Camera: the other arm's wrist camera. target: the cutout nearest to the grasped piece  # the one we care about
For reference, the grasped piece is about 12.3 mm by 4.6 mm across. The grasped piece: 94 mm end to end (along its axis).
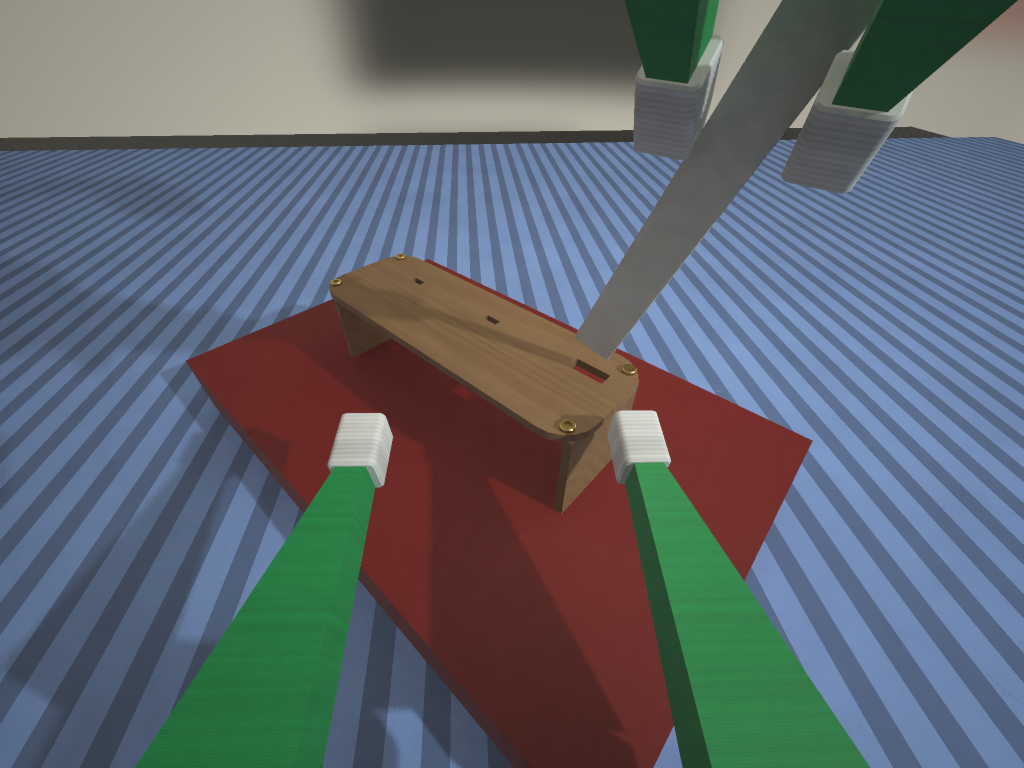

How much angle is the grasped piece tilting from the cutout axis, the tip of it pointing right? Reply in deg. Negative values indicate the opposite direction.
-18

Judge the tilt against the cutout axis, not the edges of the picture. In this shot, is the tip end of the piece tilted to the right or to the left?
It's tilted to the left.

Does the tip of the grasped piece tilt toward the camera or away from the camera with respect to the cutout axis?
away

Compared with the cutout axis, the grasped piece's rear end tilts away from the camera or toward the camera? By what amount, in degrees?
11° toward

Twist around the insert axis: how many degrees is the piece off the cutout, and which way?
11°, counterclockwise

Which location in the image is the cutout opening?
(589, 370)

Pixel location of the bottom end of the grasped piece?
(593, 344)

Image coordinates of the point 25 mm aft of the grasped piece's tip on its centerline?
(634, 286)

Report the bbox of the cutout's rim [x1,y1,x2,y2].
[567, 358, 610, 383]

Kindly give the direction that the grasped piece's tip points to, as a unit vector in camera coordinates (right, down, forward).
[-0.26, 0.52, 0.81]

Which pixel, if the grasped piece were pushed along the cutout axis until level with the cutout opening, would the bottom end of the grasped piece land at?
(589, 370)
